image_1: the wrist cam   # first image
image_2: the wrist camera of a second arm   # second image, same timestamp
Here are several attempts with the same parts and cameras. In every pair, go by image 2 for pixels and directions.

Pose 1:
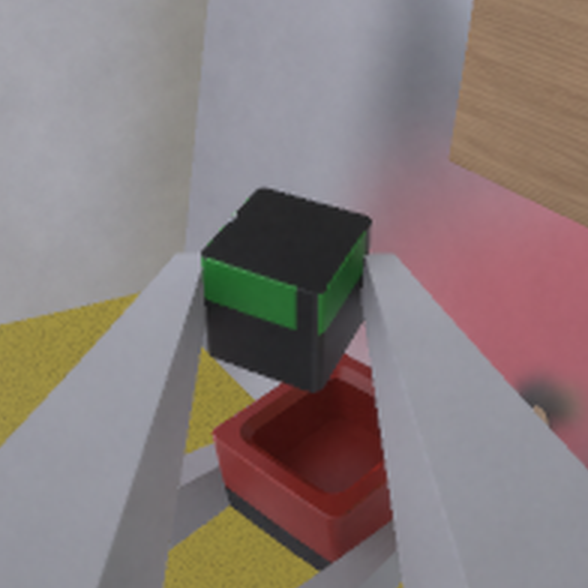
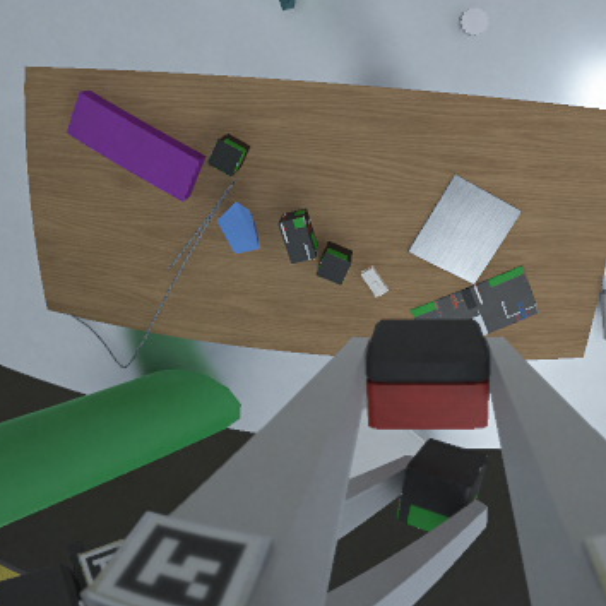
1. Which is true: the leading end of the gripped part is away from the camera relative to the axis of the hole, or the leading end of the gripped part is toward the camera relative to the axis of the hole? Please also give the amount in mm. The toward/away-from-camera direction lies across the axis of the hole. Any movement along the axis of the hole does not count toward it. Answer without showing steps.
Toward, 2.1 mm
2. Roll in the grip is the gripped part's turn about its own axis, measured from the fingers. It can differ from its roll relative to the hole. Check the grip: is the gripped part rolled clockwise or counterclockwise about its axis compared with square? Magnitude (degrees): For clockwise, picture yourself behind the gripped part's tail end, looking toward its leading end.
Clockwise, 26 deg
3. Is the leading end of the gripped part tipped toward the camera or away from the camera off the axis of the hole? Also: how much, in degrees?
Toward, 1 deg
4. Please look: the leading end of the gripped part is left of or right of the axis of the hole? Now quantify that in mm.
Right, 6.9 mm
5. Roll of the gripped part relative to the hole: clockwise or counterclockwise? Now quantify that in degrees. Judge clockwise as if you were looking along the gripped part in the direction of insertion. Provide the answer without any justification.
Counterclockwise, 21 deg
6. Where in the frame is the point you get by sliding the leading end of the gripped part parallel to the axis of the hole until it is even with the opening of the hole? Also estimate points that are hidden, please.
(449, 406)

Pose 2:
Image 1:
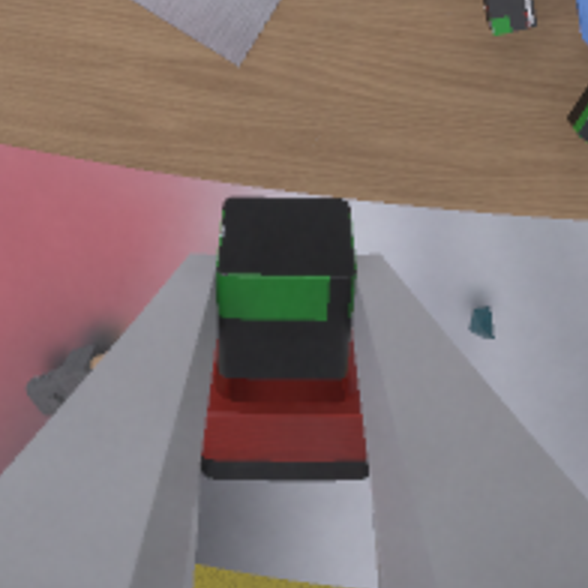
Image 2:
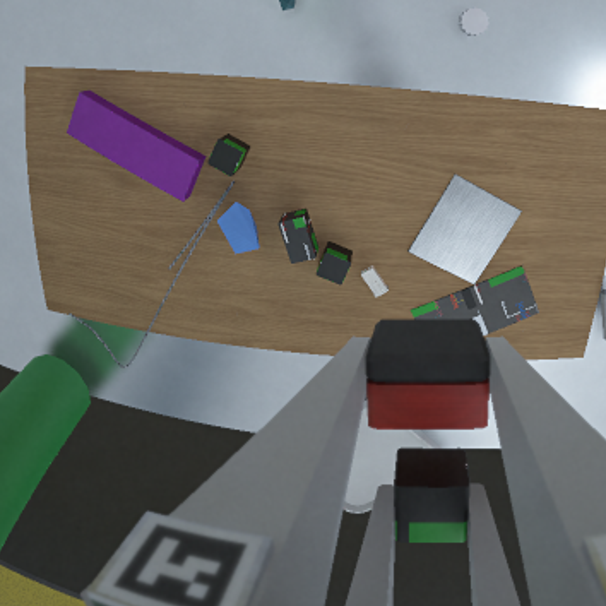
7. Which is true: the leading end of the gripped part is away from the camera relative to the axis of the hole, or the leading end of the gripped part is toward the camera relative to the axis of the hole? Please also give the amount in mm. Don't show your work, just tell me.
Toward, 12.3 mm
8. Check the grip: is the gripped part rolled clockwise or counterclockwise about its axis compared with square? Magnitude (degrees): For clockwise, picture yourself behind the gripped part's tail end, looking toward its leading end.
0 deg
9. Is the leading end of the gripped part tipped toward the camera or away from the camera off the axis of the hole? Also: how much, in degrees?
Toward, 1 deg
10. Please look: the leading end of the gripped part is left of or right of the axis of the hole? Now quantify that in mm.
Right, 1.2 mm
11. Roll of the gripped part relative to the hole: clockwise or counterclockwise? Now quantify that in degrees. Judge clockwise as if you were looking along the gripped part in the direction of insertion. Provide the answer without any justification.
0 deg
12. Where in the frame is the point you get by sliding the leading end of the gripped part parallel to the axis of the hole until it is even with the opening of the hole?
(431, 422)

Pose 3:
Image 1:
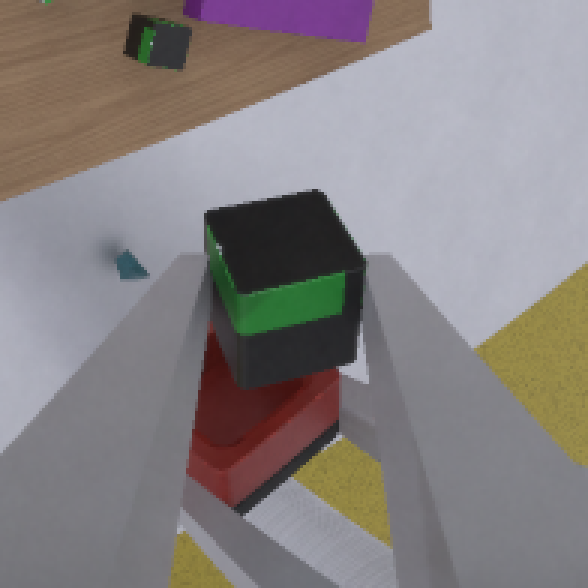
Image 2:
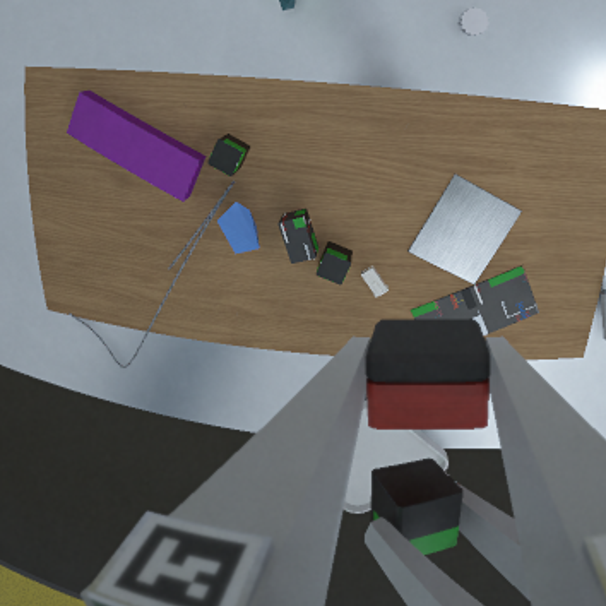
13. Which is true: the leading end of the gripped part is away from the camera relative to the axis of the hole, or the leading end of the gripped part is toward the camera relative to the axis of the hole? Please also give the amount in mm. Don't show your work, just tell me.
Toward, 12.9 mm
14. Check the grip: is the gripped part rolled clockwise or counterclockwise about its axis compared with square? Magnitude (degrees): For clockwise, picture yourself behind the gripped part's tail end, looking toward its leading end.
Counterclockwise, 19 deg
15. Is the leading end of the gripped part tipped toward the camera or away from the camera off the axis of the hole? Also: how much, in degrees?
0 deg
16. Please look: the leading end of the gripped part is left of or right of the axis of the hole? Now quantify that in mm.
Left, 3.6 mm
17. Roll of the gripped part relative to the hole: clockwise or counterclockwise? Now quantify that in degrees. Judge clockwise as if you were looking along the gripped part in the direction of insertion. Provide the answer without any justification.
Clockwise, 27 deg
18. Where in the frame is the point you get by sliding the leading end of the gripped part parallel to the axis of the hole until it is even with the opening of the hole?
(416, 423)
